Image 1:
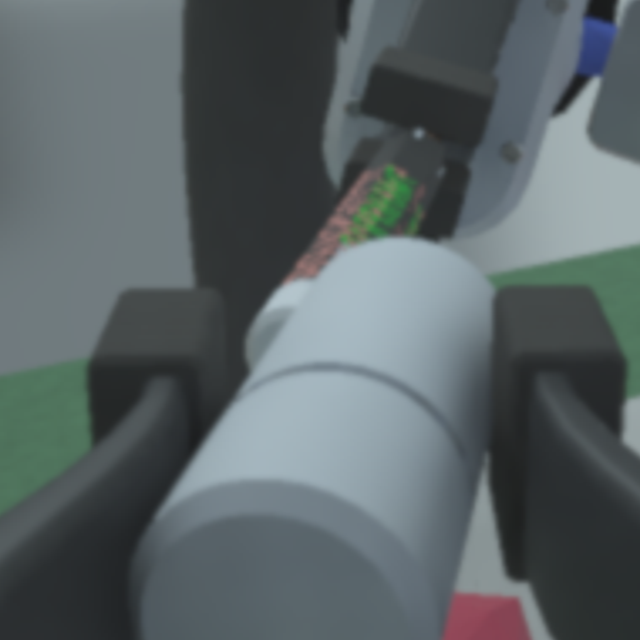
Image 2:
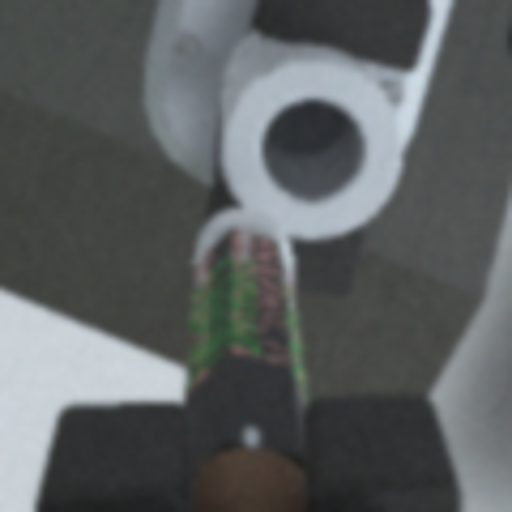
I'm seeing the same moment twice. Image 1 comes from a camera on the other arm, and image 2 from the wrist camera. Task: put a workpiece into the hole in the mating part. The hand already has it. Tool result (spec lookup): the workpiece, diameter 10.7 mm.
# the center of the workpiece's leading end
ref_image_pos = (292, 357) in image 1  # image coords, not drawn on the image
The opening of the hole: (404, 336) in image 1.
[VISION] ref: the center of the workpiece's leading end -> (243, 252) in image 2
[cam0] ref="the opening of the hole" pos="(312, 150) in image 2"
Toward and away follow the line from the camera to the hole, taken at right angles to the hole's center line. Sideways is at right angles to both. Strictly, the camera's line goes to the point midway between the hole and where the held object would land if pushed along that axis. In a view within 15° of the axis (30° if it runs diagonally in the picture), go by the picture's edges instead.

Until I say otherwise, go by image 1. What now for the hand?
Move the workpiece 9.0 mm right and 10.1 mm towards the camera. Then guide it straight in.
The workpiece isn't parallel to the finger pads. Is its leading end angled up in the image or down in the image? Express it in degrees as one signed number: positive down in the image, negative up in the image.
0
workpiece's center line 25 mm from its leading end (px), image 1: (344, 273)
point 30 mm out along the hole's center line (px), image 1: (448, 238)
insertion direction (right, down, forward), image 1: [-0.16, 0.31, -0.94]
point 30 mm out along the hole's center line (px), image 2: (325, 204)
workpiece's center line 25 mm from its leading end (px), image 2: (244, 311)
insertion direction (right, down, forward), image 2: [-0.06, -0.28, 0.96]
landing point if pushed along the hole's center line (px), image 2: (243, 243)
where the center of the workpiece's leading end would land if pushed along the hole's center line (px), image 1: (281, 374)
